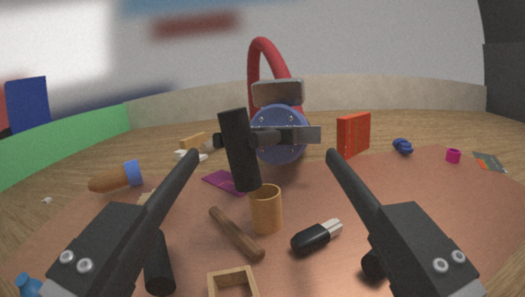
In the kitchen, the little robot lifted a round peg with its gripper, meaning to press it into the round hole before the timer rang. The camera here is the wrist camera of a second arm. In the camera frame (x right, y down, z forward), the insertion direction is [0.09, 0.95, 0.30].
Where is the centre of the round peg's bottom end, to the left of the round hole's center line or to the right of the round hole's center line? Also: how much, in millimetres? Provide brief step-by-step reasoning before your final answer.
Tip at (248, 185), round hole at (263, 191)
Gap along the axis ≈ 9.2 mm
Pushed straight in, it lands at (250, 196)
Its miss has a component of 14.1 px to the left
Scale that way ≈ 1.33 px/mm
Offset = 14.1 / 1.33 = 10.6 mm
=> 10.6 mm left
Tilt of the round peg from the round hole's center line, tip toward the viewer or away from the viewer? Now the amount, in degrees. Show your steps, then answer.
If it were straight, the round peg would be seen about 63° from end-on
It's seen about 65° from end-on
Its upper end leans 65 - 63 = 2° away from the viewer, so its tip points toward the viewer
=> 2 deg toward
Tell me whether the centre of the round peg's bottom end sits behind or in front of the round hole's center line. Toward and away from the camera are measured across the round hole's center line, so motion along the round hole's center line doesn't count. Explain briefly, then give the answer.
Tip at (248, 185), round hole at (263, 191)
Gap along the axis ≈ 9.2 mm
Pushed straight in, it lands at (250, 196)
Its miss has a component of 3.7 px toward the viewer
Scale that way ≈ 0.66 px/mm
Offset = 3.7 / 0.66 = 5.6 mm
=> In front
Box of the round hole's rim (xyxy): [249, 184, 278, 199]
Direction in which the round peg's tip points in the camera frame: [0.19, 0.94, 0.27]
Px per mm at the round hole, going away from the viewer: 0.6
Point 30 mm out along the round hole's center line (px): (260, 154)
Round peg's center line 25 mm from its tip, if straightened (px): (244, 153)
